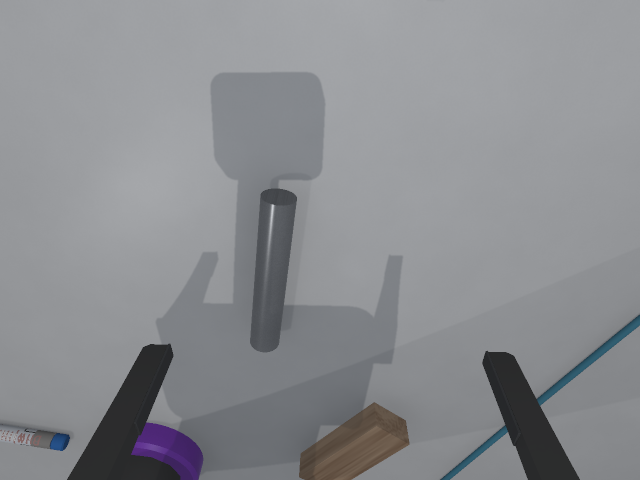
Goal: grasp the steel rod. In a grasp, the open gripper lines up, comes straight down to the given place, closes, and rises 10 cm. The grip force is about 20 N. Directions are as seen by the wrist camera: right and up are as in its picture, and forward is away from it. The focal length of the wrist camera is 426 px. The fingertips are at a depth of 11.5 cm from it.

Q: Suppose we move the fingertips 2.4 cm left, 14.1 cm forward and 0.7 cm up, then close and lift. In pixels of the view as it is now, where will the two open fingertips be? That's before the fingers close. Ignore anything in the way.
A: (213, 277) and (353, 279)

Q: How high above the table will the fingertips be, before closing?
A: 0.6 cm

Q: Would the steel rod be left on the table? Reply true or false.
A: false

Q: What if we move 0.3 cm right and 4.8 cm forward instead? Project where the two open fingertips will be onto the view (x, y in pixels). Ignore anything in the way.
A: (223, 318) and (442, 322)
